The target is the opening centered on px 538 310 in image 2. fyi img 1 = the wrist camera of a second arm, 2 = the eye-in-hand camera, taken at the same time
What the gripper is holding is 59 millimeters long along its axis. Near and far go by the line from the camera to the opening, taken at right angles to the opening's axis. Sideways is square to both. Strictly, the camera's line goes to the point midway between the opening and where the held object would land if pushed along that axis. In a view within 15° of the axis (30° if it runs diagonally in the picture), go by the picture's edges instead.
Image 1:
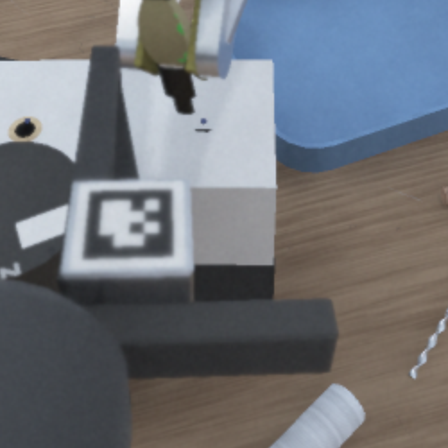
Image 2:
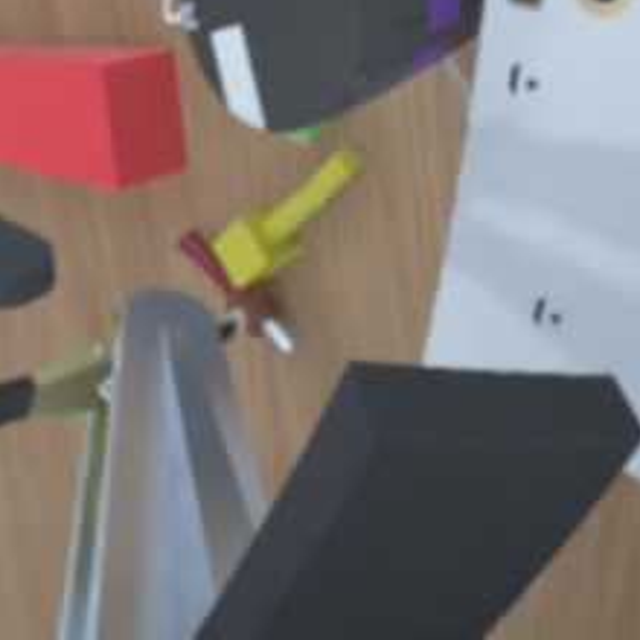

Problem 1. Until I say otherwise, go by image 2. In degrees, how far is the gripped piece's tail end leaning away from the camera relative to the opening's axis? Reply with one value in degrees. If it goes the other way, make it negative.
-4
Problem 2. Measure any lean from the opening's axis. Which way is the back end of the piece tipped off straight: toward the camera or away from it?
The back end is tipped toward the camera.
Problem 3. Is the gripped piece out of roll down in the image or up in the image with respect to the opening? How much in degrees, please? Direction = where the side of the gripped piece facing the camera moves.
Hard to tell from this view: probably between 3° down and 33° down. I'd look again from closer, or from another side.
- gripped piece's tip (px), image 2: (233, 328)
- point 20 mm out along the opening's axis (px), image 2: (472, 360)
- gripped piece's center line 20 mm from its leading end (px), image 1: (170, 54)
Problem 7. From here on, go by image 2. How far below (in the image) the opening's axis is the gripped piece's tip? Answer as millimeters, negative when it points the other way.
-23.2
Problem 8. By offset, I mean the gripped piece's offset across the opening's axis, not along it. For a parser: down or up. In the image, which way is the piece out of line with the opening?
up
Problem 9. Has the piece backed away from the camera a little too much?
Yes
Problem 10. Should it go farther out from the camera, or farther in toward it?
Farther in toward the camera, 18.1 mm.
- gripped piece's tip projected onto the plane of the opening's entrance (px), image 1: (195, 211)
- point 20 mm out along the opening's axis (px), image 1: (199, 86)
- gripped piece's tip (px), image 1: (184, 113)
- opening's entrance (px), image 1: (203, 130)
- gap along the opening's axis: 42.7 mm
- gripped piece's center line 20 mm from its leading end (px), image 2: (130, 364)
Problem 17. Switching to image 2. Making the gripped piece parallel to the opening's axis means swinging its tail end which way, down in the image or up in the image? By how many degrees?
3° down
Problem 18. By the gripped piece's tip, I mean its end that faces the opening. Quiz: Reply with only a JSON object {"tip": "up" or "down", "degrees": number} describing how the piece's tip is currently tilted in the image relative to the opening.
{"tip": "down", "degrees": 3}
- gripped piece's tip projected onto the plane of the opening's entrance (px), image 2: (405, 242)
